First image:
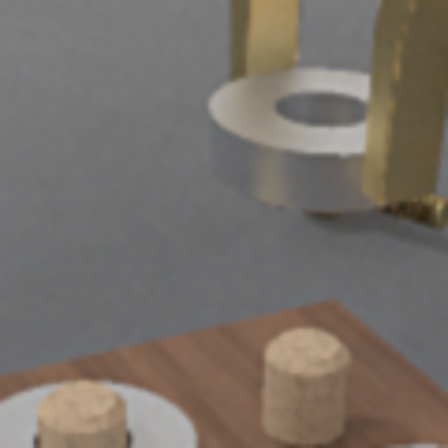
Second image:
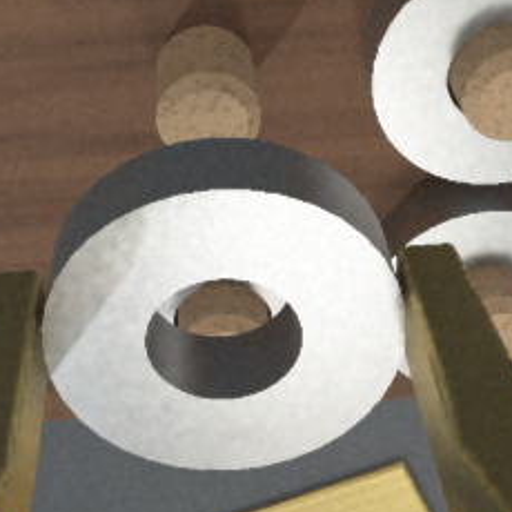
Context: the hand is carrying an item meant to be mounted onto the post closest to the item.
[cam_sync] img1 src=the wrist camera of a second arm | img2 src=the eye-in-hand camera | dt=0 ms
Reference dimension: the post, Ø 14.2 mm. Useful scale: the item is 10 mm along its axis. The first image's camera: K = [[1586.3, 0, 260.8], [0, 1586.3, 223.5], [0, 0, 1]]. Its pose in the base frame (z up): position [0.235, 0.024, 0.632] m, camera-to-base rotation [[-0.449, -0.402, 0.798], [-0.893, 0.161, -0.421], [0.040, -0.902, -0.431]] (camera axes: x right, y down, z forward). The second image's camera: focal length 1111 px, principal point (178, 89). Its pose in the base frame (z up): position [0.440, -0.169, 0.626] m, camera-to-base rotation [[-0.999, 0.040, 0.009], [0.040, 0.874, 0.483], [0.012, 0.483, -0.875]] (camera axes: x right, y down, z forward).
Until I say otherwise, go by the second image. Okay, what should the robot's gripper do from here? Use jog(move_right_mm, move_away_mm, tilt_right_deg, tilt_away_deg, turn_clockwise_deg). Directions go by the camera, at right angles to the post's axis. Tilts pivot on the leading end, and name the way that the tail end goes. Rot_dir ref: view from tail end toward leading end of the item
jog(0.0, 0.3, 0, 0, 0)
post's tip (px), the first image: (308, 344)
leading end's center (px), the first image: (320, 164)
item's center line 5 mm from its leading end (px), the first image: (322, 135)
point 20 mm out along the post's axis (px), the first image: (314, 238)
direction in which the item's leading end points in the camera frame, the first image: [-0.04, 0.90, 0.43]
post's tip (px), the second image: (208, 124)
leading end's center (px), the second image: (219, 280)
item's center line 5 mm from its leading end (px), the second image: (221, 310)
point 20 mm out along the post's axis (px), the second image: (215, 212)
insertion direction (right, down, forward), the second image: [-0.01, -0.48, 0.88]
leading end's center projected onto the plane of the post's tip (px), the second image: (208, 122)
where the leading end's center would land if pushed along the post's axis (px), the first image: (309, 343)
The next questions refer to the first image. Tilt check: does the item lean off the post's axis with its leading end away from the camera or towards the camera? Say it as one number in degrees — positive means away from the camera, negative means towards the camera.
0
